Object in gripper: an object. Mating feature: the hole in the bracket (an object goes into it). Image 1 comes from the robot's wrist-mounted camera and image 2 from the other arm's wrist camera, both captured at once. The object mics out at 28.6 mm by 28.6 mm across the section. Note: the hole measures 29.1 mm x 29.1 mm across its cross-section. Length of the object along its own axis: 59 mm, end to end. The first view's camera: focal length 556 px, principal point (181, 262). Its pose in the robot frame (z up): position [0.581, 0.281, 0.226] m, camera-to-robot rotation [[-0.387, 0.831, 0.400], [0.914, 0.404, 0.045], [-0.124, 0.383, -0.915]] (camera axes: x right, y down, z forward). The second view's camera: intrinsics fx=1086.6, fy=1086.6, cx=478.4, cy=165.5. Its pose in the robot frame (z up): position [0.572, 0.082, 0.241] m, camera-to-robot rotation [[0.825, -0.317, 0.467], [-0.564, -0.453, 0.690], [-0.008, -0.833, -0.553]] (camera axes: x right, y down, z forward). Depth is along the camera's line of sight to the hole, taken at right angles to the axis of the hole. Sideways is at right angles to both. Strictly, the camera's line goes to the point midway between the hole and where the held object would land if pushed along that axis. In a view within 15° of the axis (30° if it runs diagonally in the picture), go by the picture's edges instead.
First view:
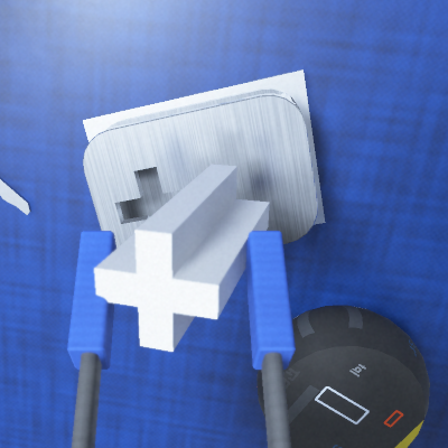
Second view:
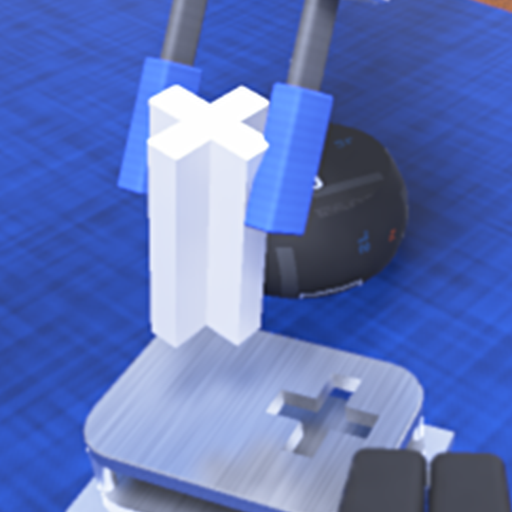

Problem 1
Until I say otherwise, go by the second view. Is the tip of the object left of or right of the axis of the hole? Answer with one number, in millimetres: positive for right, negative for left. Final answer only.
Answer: -24.9

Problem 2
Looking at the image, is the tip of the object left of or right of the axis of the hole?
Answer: left

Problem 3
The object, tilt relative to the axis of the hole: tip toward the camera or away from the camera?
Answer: away

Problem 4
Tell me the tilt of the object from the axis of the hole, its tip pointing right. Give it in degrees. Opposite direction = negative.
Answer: -9

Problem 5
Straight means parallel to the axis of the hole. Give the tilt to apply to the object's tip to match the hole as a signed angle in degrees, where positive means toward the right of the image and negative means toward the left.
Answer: +9°

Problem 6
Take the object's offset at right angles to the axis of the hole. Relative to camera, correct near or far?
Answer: Near

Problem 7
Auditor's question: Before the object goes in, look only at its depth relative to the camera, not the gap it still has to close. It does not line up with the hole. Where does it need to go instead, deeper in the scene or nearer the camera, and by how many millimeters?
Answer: Nearer the camera, 14.0 mm

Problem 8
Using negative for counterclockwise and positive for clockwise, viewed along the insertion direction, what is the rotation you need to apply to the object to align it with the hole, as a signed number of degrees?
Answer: -13°

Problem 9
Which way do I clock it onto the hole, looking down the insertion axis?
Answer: Counterclockwise

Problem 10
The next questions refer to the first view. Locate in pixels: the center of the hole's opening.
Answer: (154, 206)

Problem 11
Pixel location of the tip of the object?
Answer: (223, 210)

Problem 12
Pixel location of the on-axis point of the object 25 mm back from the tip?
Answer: (199, 238)

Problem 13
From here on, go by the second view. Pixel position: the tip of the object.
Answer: (206, 307)

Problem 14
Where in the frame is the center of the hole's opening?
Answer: (323, 413)

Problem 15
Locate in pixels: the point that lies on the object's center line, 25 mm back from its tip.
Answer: (207, 235)

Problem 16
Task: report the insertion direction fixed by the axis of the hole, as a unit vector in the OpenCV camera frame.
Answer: [0.01, 0.83, 0.55]

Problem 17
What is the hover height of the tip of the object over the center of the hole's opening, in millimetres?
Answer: 30.8

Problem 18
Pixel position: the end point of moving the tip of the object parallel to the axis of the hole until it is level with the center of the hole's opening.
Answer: (222, 395)

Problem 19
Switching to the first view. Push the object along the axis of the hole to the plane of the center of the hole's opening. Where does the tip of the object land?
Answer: (227, 185)

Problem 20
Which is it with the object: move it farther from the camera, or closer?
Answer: Move it farther from the camera, 18.1 mm.

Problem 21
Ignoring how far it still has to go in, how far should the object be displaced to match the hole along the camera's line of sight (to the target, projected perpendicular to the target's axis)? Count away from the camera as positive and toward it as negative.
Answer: +18.1 mm
